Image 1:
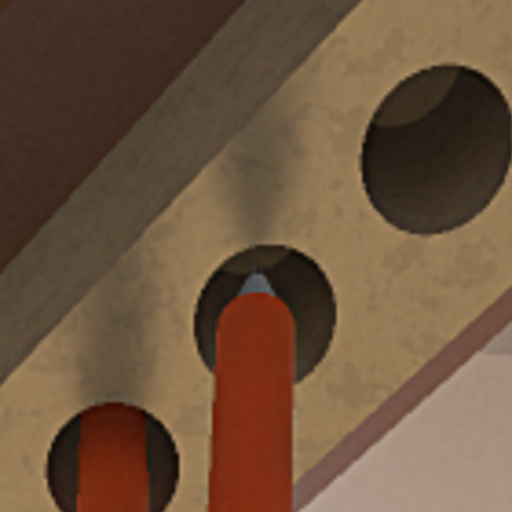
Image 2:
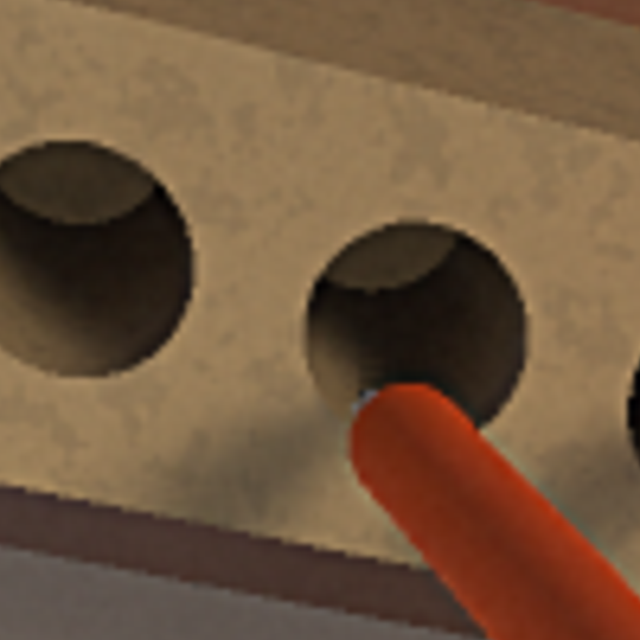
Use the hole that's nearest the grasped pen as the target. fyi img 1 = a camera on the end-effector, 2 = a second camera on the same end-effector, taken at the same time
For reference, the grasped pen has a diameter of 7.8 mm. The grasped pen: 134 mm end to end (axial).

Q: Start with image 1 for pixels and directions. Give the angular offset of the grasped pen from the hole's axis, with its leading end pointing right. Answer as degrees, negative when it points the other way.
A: 5
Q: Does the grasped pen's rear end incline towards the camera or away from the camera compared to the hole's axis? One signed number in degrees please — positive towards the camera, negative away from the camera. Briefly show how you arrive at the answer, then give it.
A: If it were straight, the grasped pen would be seen about 19° from end-on
It's seen about 28° from end-on
Its rear end leans 28 - 19 = 9° away from the camera, so its leading end points towards the camera
Answer: -9
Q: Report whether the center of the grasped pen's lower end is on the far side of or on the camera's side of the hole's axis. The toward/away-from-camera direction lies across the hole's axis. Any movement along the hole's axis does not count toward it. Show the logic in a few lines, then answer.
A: Image 1: leading end at (257, 270), hole at (264, 321)
Image 2: leading end at (362, 395), hole at (416, 337)
Let g be the gap along the axis, d the offset away from image 1's camera, and s the offset to the right in image 1
s ≈ 0.0 mm
In image 1 it looks -4.9 mm out along the axis: 0.34 g + 0.94 d = -4.9
In image 2 it looks 2.5 mm out along the axis: 0.3 g - 0.46 d - 0.84 s = 2.5
Solving: g = 0.2 mm, d = -5.3 mm
Answer: camera's side
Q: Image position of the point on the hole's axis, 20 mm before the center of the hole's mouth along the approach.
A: (276, 396)
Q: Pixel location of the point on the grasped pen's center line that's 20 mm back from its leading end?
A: (253, 376)
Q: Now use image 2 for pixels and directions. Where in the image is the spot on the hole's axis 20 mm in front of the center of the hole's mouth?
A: (447, 435)
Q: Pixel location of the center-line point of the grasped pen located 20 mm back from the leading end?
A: (441, 482)
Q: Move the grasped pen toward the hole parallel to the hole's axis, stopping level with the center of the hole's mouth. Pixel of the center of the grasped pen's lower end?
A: (362, 394)
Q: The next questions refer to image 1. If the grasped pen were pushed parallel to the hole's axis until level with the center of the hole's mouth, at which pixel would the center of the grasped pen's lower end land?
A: (257, 269)
